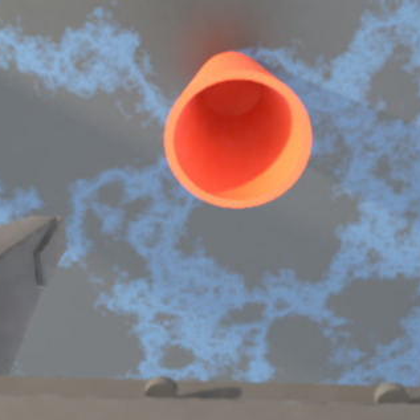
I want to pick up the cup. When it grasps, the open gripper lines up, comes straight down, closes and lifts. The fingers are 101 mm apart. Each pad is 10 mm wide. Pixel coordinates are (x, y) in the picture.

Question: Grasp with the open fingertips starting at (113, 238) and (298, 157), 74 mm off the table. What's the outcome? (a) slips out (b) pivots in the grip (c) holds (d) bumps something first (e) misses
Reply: d
